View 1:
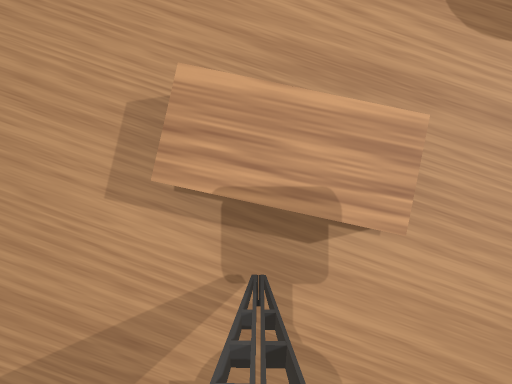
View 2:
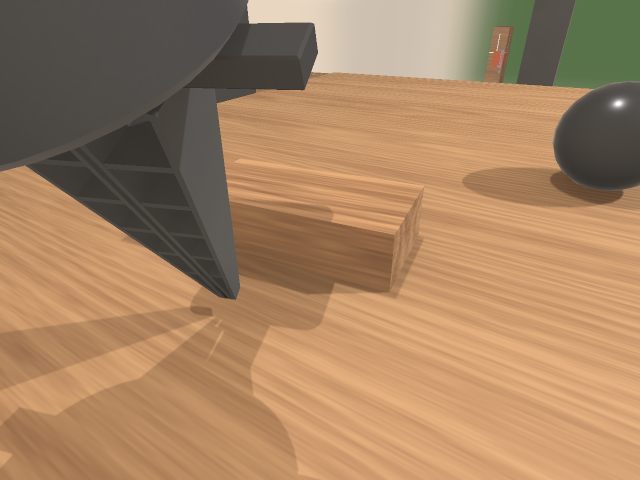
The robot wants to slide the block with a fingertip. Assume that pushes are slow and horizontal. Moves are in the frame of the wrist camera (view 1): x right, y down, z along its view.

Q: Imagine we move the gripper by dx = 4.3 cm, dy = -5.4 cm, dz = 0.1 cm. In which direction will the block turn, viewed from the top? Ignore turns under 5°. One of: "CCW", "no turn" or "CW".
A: CCW

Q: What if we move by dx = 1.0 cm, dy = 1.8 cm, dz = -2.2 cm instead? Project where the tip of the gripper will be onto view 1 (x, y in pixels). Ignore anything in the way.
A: (283, 341)
